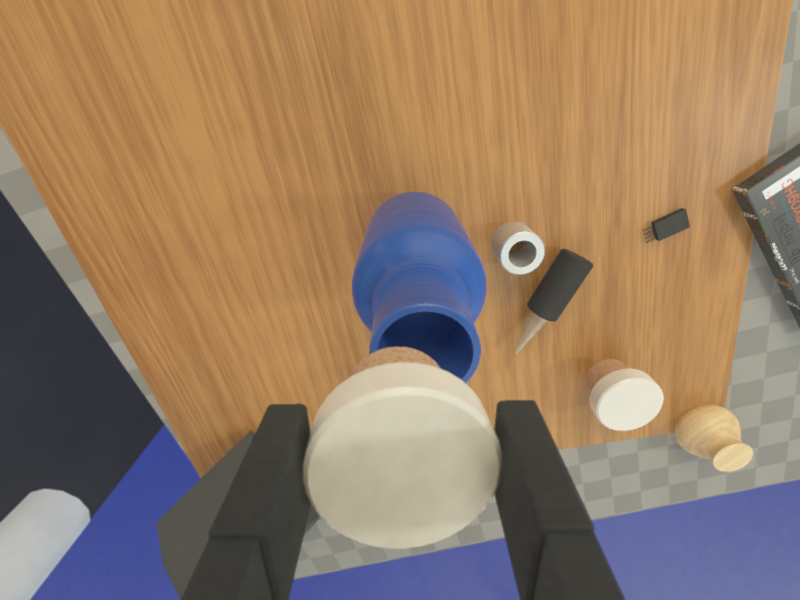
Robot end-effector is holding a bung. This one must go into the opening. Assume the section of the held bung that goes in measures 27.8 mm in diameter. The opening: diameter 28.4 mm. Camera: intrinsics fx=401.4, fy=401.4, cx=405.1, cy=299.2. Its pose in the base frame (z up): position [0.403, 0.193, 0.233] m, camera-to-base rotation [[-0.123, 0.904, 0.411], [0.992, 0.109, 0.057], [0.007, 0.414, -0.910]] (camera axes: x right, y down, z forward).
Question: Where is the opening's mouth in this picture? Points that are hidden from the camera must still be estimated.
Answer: x=425, y=354
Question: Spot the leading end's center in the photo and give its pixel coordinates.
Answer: x=396, y=391
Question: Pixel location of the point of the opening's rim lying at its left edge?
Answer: x=376, y=356
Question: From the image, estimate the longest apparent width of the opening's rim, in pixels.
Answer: 97
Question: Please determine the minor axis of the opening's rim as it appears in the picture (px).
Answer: 82
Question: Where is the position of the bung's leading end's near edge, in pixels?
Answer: x=394, y=346
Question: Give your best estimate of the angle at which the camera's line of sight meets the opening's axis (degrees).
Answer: 32
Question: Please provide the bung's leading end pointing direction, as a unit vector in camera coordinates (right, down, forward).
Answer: [-0.07, -0.33, 0.94]
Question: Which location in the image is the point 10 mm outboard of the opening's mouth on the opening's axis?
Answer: x=426, y=374
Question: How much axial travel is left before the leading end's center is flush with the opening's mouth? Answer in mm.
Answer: 13.4 mm
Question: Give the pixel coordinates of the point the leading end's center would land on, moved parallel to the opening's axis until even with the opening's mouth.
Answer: x=397, y=363
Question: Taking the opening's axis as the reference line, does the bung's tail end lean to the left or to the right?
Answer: right
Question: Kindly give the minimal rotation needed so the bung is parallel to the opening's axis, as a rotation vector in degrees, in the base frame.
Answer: [3, 6, 0]
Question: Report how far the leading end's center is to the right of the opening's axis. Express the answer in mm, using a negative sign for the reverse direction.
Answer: -8.2
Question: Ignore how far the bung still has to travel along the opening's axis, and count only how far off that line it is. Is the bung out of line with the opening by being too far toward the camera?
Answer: No
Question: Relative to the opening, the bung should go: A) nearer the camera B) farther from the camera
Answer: A
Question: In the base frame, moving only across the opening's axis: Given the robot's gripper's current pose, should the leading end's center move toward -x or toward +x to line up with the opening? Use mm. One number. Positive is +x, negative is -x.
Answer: -3.9
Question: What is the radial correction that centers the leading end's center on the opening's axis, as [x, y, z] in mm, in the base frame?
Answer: [-3.9, 7.7, 0.0]
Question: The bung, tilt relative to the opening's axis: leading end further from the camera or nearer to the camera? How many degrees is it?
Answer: 5° further
